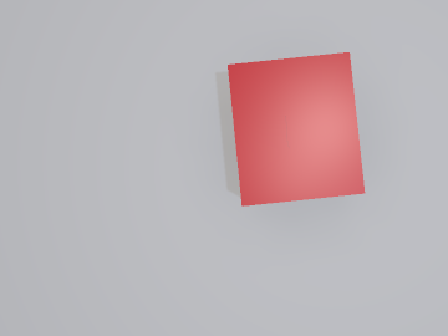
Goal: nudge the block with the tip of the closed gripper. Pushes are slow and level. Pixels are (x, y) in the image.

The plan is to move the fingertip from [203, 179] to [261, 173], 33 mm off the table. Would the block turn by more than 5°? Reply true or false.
true
